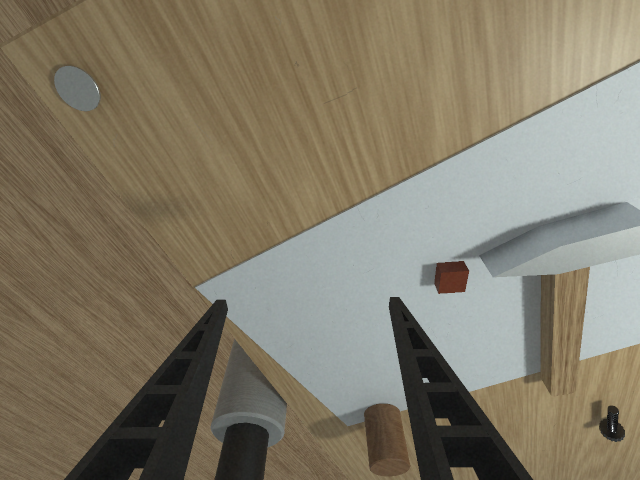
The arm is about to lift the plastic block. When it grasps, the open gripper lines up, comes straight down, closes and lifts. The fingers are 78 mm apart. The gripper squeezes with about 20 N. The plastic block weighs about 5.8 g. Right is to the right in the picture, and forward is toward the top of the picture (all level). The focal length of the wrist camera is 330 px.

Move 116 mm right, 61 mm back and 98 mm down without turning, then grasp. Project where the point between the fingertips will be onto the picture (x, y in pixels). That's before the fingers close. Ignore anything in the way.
[453, 269]

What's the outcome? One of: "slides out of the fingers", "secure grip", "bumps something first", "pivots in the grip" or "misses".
secure grip

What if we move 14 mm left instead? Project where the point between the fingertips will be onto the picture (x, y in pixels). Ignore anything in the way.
[279, 303]

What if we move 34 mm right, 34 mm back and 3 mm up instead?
[372, 354]

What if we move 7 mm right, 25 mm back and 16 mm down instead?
[321, 314]

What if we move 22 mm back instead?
[308, 333]

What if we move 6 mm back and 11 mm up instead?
[307, 329]

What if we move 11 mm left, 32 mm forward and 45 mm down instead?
[289, 199]

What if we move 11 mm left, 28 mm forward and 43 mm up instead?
[265, 337]

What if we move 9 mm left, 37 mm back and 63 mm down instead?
[299, 274]
